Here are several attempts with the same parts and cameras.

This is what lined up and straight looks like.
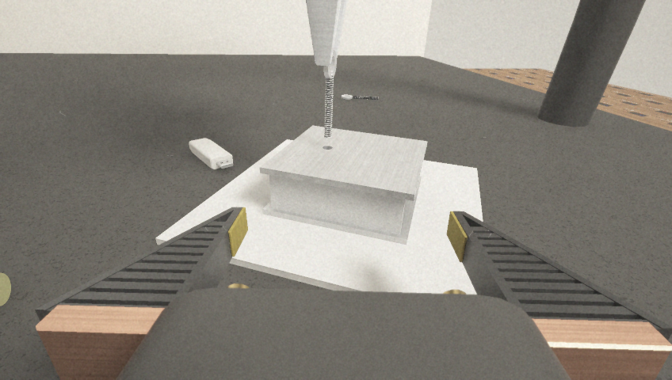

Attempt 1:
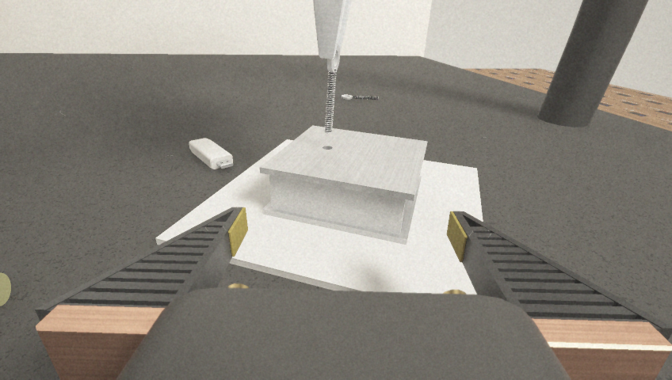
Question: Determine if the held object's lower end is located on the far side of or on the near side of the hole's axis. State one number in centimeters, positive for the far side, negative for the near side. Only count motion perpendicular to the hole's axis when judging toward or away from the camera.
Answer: -0.03

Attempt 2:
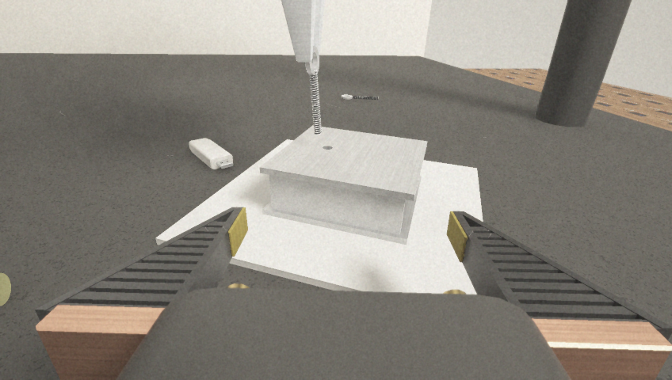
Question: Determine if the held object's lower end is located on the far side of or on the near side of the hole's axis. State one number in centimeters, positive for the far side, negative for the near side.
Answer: +0.07

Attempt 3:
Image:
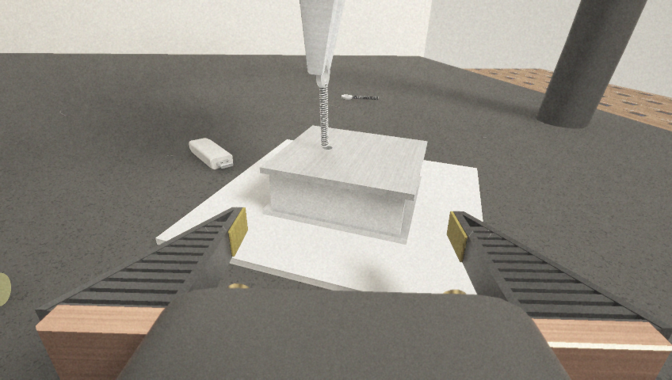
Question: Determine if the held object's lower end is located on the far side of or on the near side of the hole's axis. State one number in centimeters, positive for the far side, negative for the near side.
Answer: -0.23

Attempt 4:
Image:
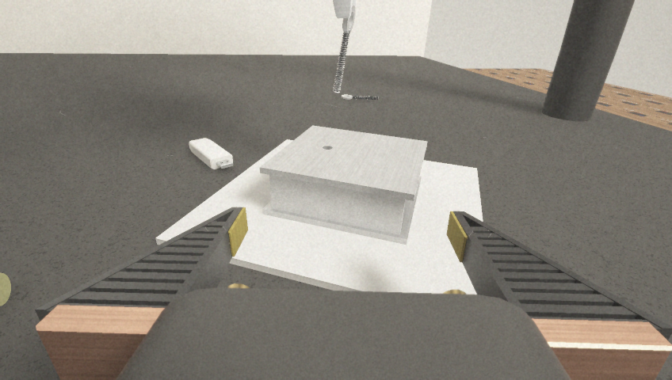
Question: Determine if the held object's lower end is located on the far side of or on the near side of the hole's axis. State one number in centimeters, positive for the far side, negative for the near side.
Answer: +1.96

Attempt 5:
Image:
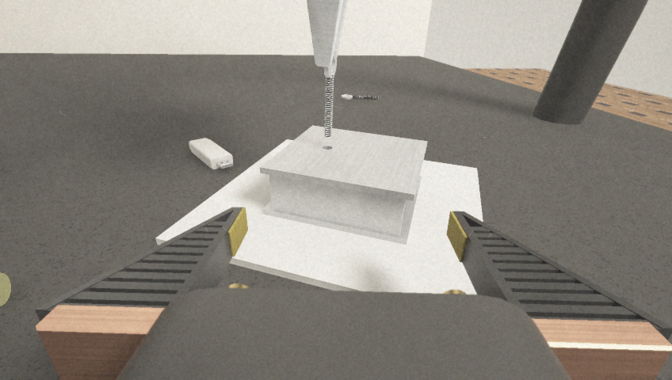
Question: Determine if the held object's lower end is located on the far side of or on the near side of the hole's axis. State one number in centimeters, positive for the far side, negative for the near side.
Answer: +0.05

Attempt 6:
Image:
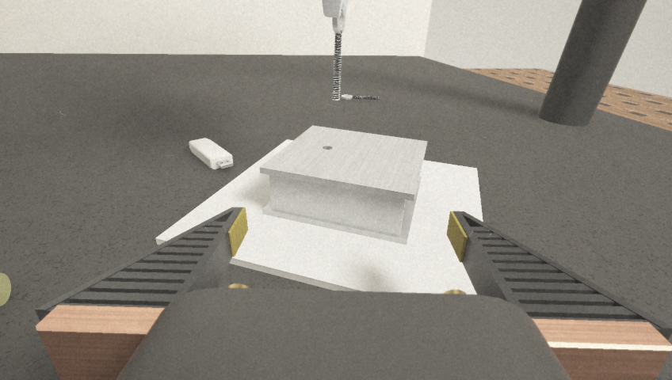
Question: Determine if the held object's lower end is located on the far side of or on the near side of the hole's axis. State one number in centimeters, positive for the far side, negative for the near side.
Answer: +0.03

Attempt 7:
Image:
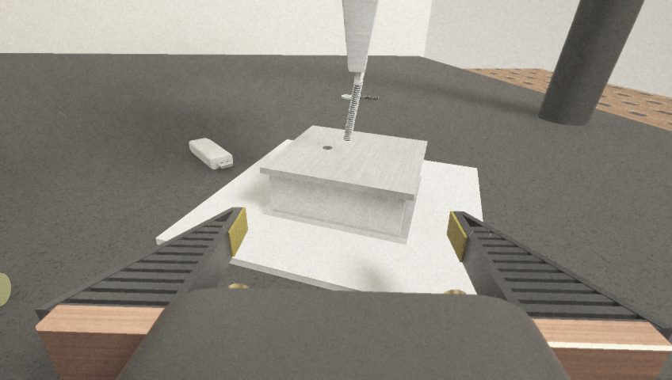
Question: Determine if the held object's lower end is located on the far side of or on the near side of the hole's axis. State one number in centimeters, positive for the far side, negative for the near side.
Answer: -0.41
